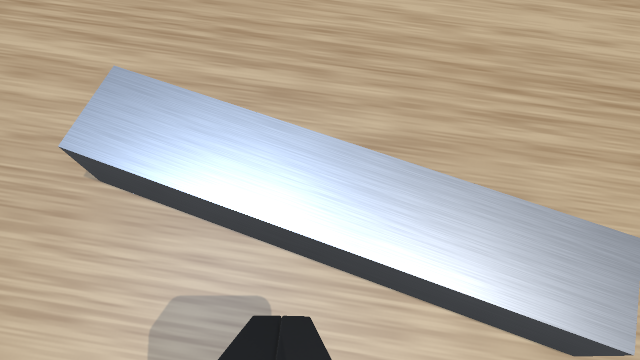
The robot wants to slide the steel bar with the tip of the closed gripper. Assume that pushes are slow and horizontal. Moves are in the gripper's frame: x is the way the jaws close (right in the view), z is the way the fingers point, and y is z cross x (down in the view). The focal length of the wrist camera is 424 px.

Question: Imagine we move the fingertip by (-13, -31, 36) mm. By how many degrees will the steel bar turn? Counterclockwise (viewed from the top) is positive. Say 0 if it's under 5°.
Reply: -14
